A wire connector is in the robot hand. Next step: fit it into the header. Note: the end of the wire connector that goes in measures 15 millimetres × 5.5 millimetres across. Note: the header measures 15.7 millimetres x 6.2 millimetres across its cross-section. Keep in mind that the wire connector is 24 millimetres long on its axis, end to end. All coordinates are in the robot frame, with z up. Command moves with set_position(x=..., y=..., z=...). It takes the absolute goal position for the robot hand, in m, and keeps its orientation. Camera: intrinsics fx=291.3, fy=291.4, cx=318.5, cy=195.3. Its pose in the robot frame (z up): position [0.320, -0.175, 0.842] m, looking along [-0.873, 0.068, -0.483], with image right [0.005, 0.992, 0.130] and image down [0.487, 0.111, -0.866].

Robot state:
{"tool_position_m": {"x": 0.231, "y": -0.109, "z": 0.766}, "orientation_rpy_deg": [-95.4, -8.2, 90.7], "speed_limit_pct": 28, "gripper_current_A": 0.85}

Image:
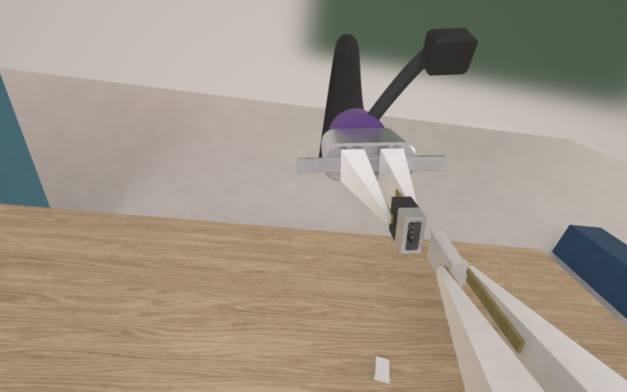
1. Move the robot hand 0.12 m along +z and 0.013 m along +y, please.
set_position(x=0.231, y=-0.096, z=0.886)
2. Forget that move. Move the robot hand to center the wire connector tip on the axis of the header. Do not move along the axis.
set_position(x=0.231, y=-0.119, z=0.767)
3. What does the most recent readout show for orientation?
[-95.4, -8.2, 90.7]
